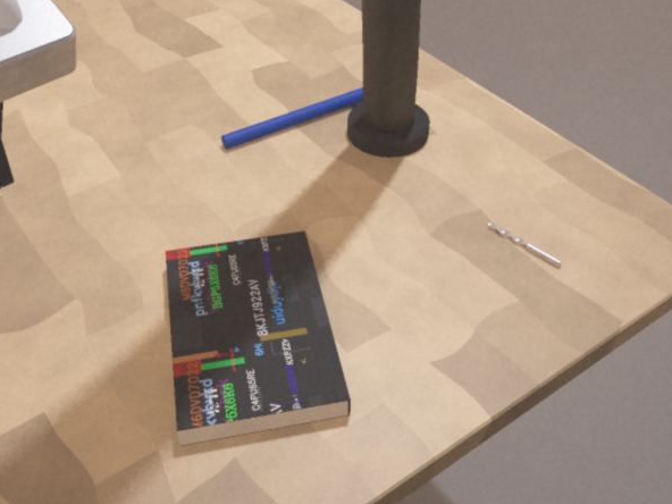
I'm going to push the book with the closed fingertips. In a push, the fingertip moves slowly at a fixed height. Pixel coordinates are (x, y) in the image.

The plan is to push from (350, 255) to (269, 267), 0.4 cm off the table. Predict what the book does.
It slides, and turns counterclockwise by about 20° (seen from above).
